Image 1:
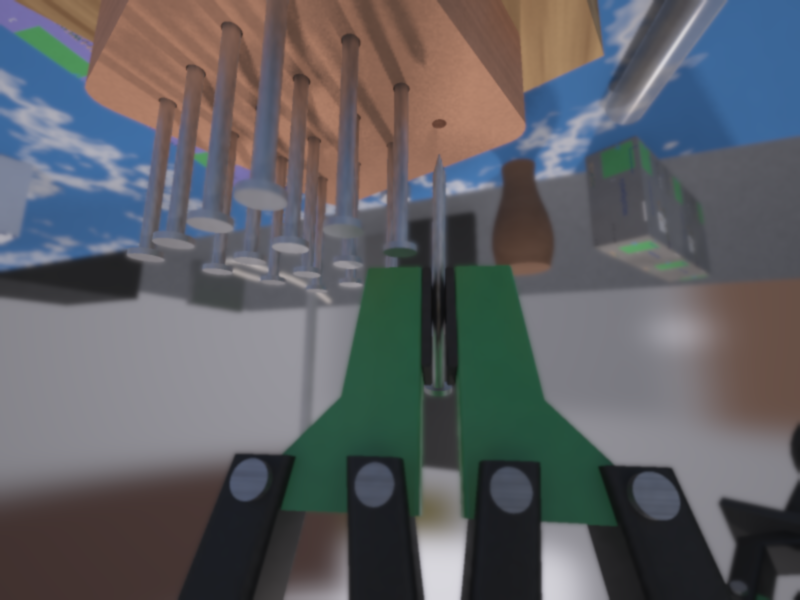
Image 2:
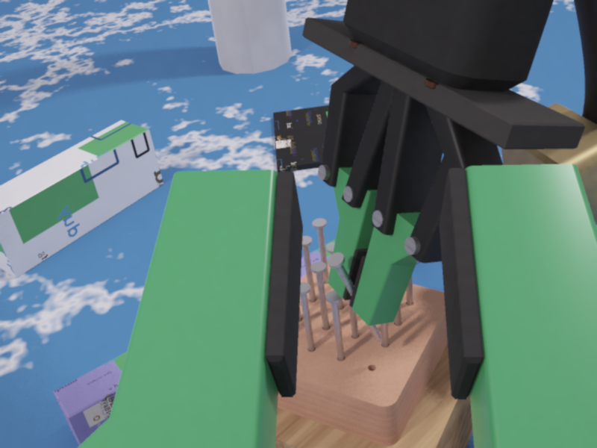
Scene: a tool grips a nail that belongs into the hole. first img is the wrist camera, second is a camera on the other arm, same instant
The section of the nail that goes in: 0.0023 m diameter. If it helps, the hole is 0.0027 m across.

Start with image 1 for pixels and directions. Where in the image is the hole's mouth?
(439, 123)
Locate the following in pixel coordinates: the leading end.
(439, 154)
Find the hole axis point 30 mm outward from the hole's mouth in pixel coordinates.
(441, 281)
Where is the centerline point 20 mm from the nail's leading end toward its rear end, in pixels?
(438, 271)
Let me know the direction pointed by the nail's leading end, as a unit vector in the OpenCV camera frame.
[-0.01, -0.99, -0.12]
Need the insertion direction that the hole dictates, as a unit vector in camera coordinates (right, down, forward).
[0.01, -0.98, 0.18]
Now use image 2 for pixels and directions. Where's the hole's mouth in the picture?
(371, 367)
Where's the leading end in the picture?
(381, 343)
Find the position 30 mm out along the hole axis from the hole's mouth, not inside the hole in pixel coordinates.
(366, 298)
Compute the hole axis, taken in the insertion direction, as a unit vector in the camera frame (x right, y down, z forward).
[0.12, 0.81, 0.57]
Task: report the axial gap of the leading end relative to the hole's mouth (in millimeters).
9
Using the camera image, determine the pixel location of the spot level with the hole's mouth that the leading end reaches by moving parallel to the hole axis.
(382, 362)
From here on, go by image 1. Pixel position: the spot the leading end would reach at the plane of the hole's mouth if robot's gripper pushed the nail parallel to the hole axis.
(438, 108)
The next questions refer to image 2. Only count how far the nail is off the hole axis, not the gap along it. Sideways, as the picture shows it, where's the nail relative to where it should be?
Too far right
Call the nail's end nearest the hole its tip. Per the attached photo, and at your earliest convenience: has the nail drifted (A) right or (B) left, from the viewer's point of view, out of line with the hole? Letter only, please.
A
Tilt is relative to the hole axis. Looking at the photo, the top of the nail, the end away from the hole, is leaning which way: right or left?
left
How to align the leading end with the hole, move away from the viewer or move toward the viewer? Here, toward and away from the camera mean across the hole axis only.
toward
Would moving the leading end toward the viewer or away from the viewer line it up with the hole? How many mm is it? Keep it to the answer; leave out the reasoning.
2 mm toward
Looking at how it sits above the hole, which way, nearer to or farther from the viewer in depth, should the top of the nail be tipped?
Away from the viewer
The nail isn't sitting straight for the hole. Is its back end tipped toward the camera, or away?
Toward
